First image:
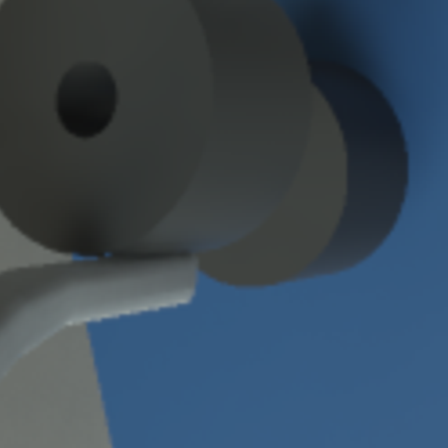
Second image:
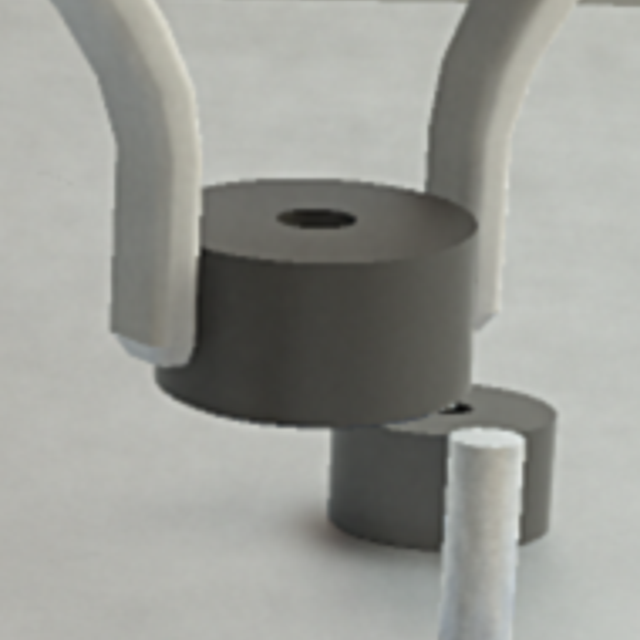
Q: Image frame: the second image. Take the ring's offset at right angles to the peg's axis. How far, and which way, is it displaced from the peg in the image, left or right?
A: 15.5 mm left
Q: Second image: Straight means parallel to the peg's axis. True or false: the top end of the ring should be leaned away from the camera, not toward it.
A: True
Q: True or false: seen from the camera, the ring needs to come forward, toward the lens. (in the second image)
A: True
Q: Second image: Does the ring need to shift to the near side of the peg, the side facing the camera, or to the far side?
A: near
